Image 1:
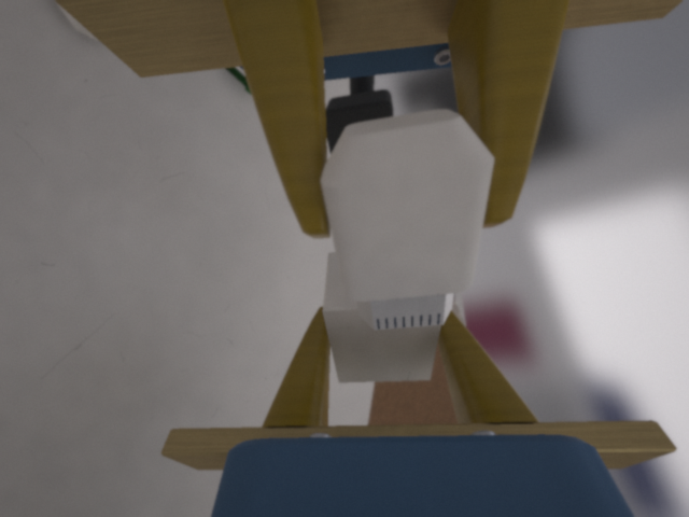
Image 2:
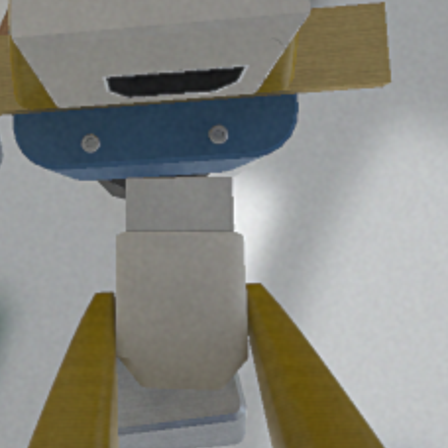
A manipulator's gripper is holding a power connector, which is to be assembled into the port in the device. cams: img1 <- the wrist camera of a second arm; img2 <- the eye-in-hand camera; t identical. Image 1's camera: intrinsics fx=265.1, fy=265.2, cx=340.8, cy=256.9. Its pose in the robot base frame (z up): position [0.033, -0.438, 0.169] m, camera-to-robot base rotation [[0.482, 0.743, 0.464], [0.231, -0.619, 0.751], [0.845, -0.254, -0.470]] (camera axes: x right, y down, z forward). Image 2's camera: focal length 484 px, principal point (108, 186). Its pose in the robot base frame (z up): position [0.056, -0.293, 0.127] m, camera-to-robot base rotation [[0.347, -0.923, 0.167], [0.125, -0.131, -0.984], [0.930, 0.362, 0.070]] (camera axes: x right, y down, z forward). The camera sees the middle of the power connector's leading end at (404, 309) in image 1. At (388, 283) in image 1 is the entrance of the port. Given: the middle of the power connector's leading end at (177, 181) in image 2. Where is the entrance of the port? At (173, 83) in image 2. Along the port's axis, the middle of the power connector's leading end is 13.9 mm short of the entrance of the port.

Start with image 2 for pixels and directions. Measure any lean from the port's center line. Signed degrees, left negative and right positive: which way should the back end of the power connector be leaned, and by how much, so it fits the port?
+3°
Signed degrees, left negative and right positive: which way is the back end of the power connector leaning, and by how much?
-3°
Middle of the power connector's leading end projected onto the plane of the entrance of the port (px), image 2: (172, 119)
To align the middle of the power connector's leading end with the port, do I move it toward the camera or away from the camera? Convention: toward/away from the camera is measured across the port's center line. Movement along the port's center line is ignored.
Toward
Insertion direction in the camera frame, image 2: [-0.05, -0.99, 0.13]
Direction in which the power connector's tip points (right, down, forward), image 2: [0.00, -0.99, 0.16]
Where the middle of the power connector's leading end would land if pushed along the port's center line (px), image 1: (402, 343)
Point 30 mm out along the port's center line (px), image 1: (388, 204)
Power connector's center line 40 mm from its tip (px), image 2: (180, 375)
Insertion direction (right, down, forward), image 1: [0.11, 0.78, 0.61]
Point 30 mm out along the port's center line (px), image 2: (185, 260)
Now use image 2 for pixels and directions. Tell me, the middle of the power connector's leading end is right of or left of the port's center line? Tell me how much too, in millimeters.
Left, 1 mm
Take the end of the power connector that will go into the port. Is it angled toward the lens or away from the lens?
Away from the lens
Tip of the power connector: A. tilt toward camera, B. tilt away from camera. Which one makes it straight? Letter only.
A
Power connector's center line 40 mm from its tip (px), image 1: (398, 131)
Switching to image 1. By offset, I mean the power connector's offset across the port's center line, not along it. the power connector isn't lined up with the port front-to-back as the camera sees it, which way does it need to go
back, away from the camera
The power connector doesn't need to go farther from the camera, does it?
Yes, it does.
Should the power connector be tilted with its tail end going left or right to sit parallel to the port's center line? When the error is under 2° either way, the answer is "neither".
Right
